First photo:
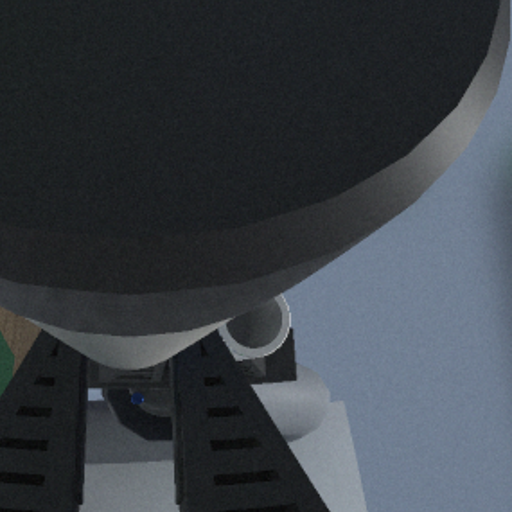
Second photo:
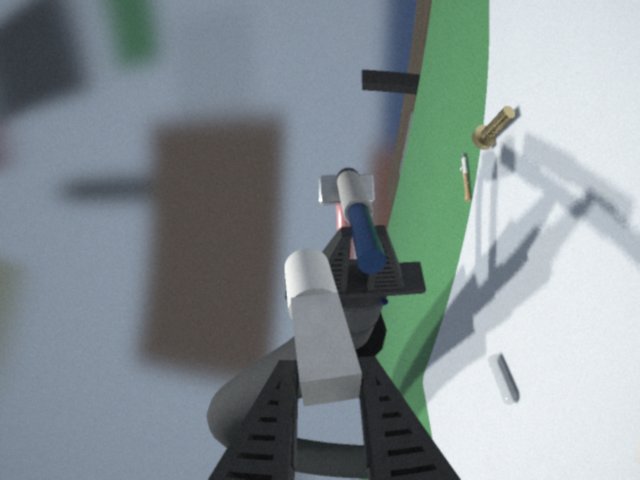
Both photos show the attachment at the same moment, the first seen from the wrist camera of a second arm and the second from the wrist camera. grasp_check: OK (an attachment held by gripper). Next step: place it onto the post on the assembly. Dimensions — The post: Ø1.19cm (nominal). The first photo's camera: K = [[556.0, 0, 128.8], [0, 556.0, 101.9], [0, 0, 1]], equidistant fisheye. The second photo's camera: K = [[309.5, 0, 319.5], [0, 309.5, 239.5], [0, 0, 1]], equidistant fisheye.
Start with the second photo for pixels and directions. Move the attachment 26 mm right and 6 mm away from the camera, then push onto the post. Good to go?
No. Tilt the attachment's tail end 7.4° left, pivoting on its leading end. Then make that move, and push it straight on.
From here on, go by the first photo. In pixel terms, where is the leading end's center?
[254, 318]
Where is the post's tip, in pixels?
[129, 334]
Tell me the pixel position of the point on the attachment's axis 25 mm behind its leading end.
[221, 329]
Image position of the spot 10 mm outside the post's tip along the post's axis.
[129, 338]
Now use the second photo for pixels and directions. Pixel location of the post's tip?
[372, 262]
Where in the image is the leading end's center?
[306, 266]
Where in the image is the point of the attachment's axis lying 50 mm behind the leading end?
[327, 372]
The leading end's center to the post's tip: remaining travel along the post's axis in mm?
6 mm
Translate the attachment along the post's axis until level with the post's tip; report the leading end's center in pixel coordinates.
[307, 258]
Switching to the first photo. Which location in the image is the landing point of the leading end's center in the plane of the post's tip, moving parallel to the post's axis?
[260, 315]
